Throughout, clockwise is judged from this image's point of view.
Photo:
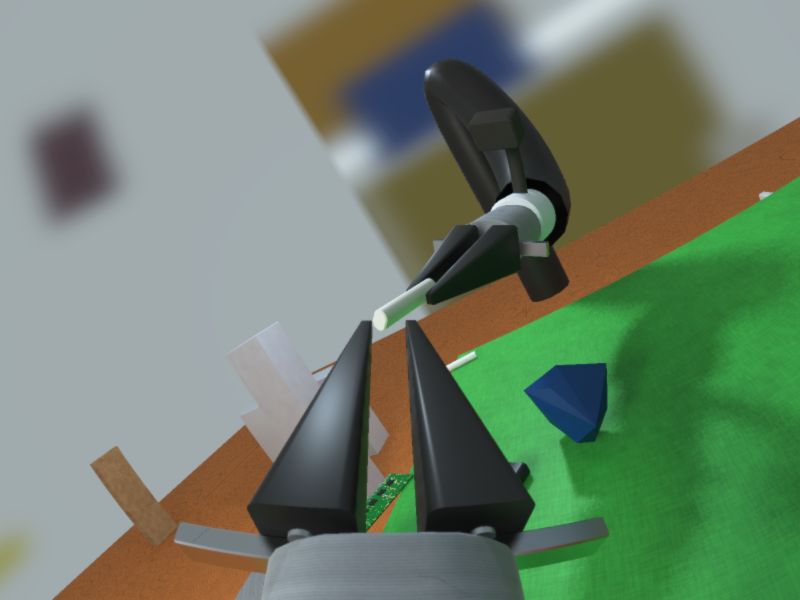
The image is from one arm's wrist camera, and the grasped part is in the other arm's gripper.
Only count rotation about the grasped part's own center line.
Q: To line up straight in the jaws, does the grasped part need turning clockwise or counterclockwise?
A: counterclockwise
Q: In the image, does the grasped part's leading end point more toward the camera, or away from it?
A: toward
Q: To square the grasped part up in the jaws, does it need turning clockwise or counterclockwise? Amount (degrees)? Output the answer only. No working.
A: counterclockwise, 26°
